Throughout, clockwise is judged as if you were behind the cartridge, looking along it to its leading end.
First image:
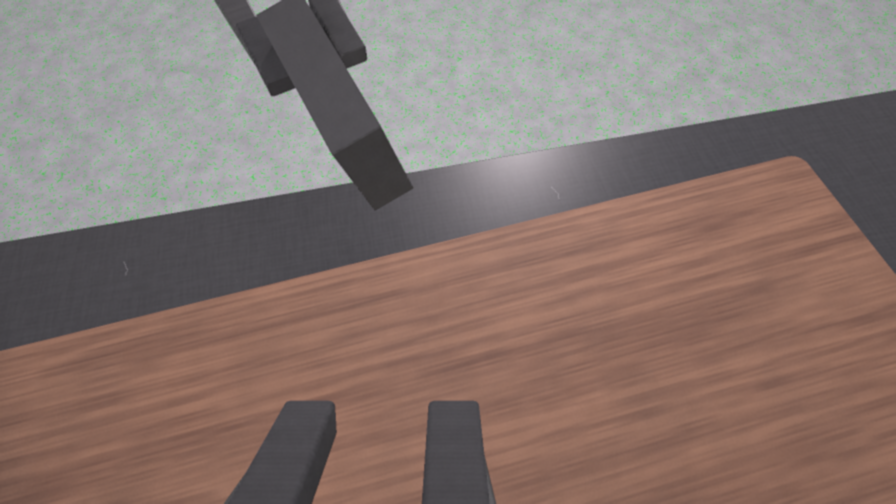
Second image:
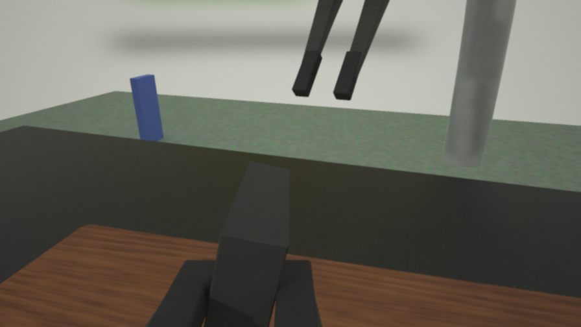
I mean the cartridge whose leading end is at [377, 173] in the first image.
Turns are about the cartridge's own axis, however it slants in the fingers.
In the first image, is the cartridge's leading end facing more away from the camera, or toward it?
toward

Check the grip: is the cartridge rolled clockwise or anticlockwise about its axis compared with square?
clockwise
